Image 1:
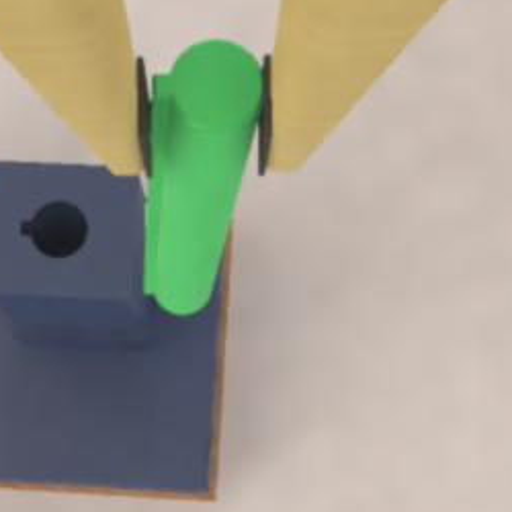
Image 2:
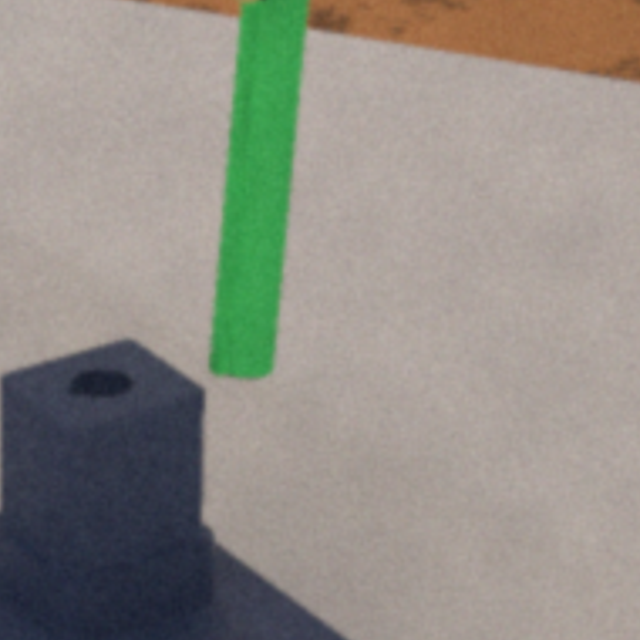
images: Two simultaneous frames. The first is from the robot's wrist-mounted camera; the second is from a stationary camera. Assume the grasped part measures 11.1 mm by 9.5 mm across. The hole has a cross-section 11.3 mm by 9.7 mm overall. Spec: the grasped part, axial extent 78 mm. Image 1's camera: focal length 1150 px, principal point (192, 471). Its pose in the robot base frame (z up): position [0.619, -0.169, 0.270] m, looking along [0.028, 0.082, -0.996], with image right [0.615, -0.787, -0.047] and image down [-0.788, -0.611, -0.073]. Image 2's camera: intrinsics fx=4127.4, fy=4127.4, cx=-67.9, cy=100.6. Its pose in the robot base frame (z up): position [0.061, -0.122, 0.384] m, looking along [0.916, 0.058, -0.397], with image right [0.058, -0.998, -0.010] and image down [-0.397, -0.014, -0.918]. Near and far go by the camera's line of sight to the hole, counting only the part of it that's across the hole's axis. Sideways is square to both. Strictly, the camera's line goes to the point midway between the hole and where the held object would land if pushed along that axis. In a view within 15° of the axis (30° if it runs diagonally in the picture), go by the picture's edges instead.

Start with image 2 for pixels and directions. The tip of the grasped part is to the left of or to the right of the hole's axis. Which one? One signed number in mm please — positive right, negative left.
22.3
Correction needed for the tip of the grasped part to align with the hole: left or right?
left
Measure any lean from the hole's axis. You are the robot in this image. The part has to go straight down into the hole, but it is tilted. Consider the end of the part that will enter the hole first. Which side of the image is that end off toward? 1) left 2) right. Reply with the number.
1
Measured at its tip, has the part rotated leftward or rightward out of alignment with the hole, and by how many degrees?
Leftward, 4°
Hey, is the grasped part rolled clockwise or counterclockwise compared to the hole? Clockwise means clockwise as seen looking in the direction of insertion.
counterclockwise
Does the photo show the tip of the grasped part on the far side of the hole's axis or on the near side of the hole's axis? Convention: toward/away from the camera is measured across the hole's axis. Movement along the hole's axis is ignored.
far side
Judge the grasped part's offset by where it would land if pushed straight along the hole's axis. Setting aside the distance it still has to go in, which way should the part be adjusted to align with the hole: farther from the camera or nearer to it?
Nearer
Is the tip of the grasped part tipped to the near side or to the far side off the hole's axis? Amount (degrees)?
near side, 4°
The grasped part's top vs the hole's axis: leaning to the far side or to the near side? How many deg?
far side, 4°
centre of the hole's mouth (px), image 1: (58, 229)
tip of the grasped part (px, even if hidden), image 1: (182, 286)
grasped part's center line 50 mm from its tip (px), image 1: (200, 182)
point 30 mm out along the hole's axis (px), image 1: (23, 169)
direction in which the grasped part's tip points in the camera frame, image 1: [-0.05, 0.09, 0.99]
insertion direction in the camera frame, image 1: [0.05, 0.07, 1.00]
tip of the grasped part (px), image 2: (243, 368)
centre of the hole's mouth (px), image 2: (102, 383)
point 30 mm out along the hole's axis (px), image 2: (103, 211)
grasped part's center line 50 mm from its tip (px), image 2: (271, 70)
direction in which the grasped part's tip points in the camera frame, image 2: [-0.06, 0.94, 0.33]
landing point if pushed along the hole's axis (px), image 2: (243, 372)
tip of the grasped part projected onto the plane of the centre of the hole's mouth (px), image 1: (182, 287)
